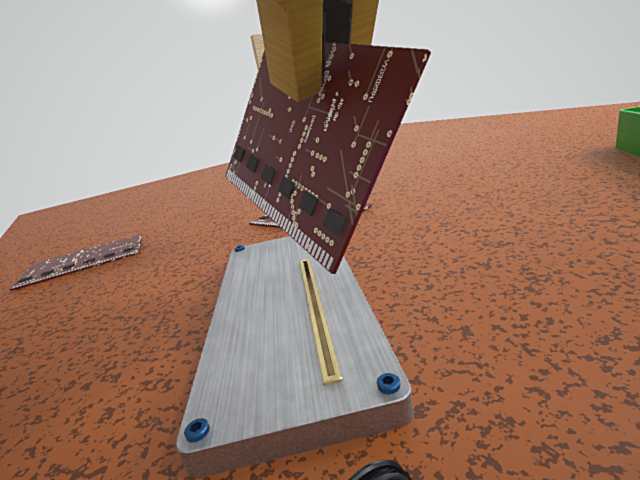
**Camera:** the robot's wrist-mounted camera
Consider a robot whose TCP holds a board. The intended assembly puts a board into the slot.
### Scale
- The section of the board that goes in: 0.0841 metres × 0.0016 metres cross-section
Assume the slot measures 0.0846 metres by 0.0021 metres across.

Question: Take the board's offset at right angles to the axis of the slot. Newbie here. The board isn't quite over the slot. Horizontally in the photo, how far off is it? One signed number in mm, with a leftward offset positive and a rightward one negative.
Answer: +9.8 mm
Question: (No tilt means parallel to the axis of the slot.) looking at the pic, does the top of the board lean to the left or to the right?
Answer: right
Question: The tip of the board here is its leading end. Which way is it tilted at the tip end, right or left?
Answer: left
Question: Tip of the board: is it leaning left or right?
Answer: Left.
